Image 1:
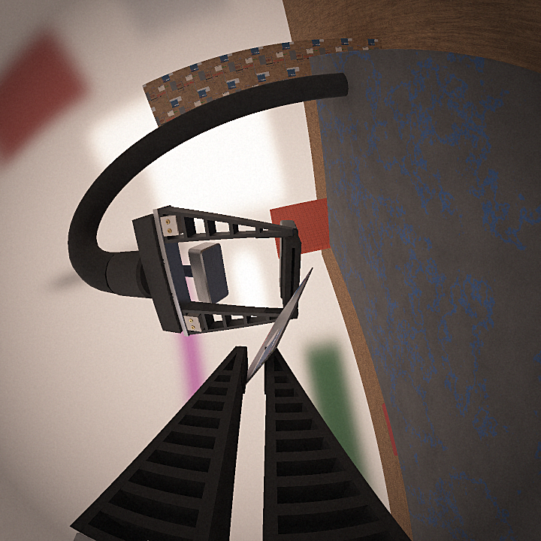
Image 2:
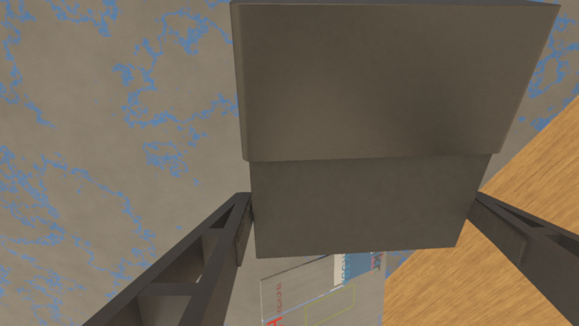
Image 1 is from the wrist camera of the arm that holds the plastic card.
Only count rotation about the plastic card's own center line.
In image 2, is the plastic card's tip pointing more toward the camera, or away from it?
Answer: Toward
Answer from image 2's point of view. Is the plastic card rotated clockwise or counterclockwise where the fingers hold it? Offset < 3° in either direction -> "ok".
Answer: Counterclockwise
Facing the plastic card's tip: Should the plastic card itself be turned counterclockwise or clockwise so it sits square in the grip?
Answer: Clockwise
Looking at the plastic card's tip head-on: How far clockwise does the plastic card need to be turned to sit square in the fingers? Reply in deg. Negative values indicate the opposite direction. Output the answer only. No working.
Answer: 28
